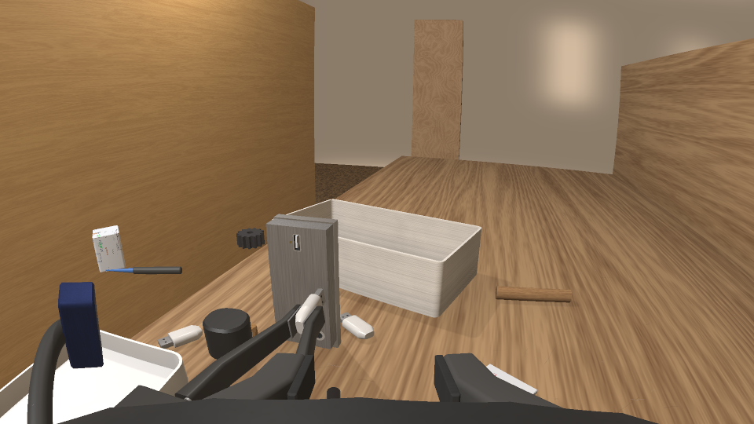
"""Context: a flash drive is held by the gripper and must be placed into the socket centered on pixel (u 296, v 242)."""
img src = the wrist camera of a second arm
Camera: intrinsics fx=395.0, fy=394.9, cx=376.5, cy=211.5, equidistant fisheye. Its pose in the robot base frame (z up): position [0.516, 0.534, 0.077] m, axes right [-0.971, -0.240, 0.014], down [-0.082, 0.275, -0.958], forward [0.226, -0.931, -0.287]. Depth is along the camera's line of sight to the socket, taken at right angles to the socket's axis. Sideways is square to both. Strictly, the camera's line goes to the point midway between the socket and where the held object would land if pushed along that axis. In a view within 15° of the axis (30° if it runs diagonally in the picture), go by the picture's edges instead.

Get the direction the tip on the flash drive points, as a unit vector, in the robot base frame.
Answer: [0.00, -1.00, 0.10]

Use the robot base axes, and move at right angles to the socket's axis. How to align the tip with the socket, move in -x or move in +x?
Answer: +x

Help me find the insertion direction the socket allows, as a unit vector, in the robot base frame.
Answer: [0.00, -1.00, 0.00]

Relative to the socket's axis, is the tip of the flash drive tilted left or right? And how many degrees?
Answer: left, 4°

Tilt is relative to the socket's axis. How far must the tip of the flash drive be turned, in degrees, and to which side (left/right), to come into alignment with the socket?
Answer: 4 degrees, right

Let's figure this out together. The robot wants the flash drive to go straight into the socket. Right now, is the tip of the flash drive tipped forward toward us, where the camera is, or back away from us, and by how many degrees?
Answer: Forward toward us, 4 degrees.

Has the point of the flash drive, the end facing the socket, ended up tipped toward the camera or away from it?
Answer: Toward the camera

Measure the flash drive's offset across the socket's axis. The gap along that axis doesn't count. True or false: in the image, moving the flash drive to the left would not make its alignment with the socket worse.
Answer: True

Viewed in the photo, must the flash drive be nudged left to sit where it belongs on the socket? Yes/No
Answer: Yes

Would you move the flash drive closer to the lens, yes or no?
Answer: Yes

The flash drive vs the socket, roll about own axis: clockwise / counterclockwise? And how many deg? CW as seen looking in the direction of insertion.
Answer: counterclockwise, 6°

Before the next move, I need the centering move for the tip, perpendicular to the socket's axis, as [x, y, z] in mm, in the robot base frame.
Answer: [19.2, 0.0, 40.4]
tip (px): (321, 295)
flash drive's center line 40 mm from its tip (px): (301, 325)
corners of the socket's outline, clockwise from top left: (293, 234), (299, 235), (300, 250), (294, 250)
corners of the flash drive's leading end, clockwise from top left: (317, 288), (323, 288), (325, 301), (320, 301)
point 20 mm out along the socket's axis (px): (285, 252)
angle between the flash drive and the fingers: 5°
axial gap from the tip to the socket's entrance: 0.2 cm
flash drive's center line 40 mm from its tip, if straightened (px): (301, 321)
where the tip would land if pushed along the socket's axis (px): (322, 294)
